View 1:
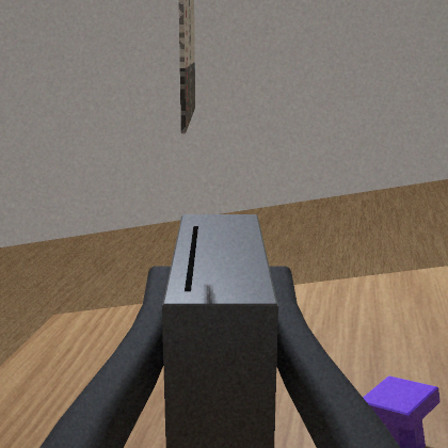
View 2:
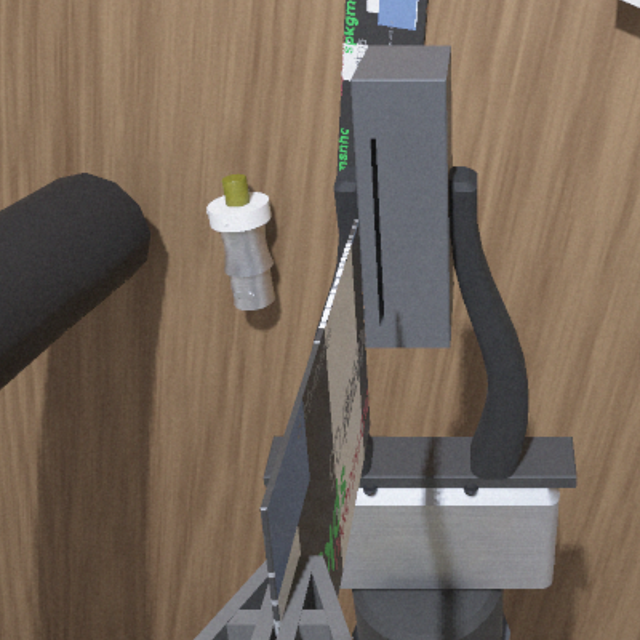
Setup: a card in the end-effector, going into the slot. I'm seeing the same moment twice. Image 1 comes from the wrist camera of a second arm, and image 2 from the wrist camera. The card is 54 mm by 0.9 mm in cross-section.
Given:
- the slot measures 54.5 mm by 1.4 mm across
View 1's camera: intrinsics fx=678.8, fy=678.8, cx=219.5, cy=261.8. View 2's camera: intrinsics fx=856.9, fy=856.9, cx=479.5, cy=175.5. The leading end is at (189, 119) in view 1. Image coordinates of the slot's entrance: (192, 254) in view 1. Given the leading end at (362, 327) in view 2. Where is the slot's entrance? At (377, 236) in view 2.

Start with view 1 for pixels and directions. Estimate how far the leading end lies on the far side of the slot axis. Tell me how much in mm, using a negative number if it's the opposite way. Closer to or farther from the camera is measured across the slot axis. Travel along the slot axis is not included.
-6.7
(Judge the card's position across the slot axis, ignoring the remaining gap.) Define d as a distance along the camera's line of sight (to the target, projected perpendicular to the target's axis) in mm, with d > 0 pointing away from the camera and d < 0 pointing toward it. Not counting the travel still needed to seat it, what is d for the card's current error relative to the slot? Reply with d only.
-6.7
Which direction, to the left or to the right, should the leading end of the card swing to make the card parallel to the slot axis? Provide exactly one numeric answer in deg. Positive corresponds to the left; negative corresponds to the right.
0.0
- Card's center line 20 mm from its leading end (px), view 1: (188, 24)
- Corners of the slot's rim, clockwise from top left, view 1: (193, 227), (198, 227), (191, 290), (184, 290)
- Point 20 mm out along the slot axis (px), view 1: (191, 174)
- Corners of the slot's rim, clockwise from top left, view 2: (370, 141), (376, 141), (384, 323), (379, 323)
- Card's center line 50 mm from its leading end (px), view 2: (326, 480)
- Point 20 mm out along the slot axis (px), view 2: (368, 272)
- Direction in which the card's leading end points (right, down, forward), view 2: [0.00, -0.37, 0.93]
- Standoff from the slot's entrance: 33.7 mm
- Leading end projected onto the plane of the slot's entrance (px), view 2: (379, 259)
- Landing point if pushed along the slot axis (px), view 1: (191, 262)
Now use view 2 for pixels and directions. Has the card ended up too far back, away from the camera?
Yes
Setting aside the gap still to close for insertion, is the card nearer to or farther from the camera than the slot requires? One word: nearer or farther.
farther
